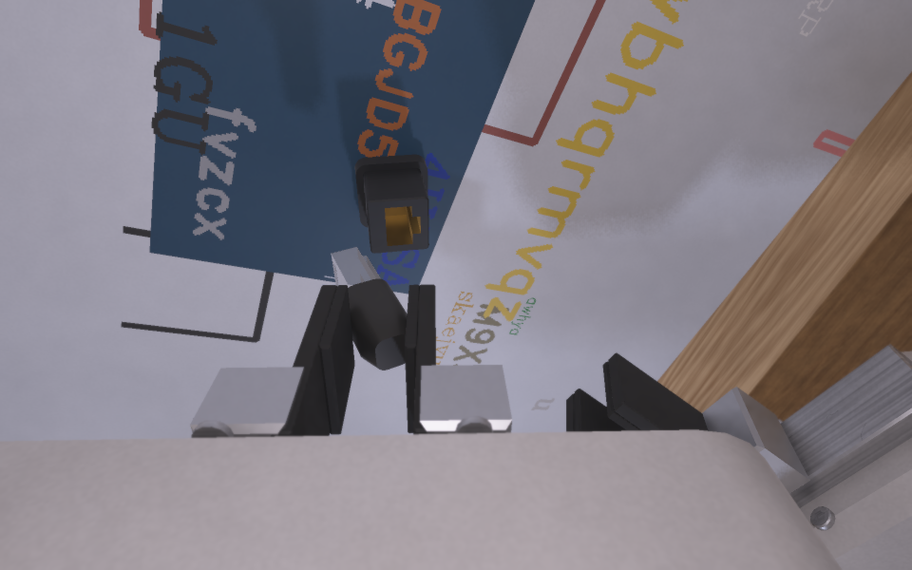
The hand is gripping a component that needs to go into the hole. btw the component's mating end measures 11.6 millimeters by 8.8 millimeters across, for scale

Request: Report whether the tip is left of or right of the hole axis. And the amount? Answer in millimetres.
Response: 14.8 mm left
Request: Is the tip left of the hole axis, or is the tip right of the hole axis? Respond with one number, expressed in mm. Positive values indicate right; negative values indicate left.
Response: -14.8
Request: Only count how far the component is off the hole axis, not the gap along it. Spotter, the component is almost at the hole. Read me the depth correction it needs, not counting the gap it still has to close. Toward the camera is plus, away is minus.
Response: +4.6 mm
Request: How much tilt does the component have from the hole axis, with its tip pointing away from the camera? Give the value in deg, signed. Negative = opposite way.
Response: 0.5
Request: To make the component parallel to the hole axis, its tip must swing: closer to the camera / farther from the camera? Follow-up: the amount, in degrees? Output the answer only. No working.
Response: 0.5 degrees closer
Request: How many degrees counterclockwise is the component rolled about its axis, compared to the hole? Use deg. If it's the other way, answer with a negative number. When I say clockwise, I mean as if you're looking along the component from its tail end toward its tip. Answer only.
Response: 0.4
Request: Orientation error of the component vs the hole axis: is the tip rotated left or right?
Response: left
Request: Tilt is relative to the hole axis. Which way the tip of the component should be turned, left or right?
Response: It should be turned to the right.
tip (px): x=346, y=268
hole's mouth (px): x=399, y=226
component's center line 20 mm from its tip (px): x=373, y=316
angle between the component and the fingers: 26.2 degrees
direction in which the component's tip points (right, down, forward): [-0.44, -0.57, 0.69]
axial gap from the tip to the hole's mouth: 9.3 mm
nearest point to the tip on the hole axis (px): x=403, y=247
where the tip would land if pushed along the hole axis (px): x=345, y=246
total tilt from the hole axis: 15.7 degrees
